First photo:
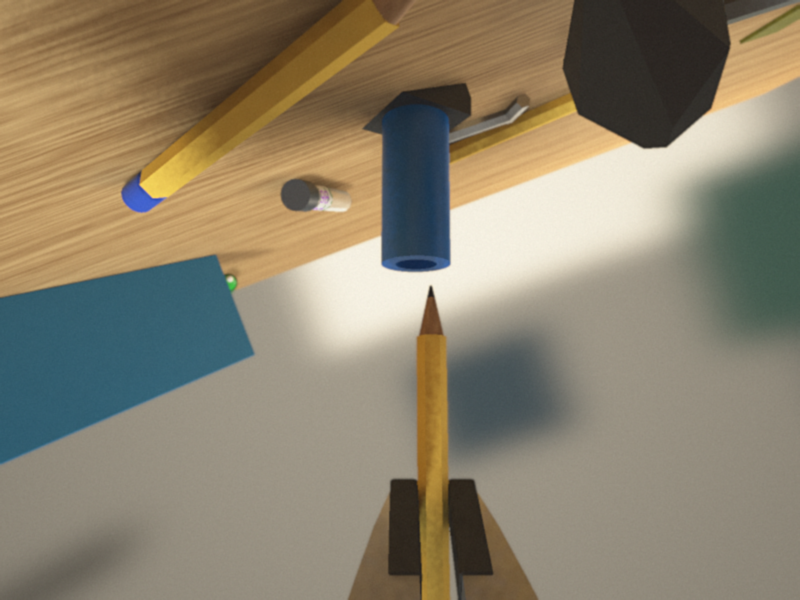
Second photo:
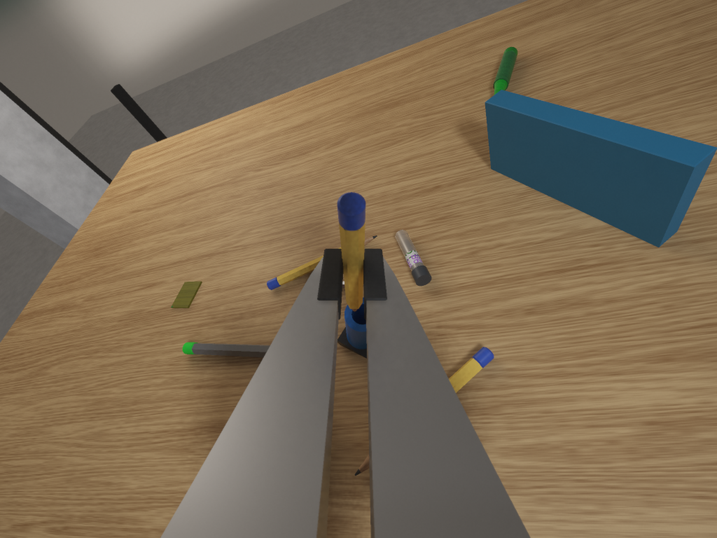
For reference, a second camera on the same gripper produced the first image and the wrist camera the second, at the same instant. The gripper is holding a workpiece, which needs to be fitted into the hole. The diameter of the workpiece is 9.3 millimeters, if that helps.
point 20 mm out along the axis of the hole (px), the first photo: x=416, y=326
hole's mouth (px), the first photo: x=416, y=264
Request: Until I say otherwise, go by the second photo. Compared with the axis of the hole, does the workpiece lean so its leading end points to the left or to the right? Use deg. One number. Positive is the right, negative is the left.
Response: 0
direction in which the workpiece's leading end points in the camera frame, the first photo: [0.00, -0.98, 0.17]
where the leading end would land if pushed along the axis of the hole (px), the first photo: x=430, y=264
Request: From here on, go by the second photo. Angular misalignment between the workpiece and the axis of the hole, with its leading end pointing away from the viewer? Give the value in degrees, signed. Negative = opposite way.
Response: 0
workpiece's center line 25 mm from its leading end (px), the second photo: x=354, y=296
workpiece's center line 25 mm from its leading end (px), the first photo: x=431, y=364
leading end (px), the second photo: x=354, y=311
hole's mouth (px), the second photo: x=362, y=314
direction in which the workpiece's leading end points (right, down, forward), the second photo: [0.00, 0.42, 0.91]
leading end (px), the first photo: x=430, y=285
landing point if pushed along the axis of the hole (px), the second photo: x=354, y=314
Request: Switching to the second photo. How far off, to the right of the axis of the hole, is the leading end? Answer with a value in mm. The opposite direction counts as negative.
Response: -5
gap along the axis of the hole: 7 mm
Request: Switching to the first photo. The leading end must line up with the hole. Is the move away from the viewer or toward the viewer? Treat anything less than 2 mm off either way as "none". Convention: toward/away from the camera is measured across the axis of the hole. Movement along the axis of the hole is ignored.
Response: none
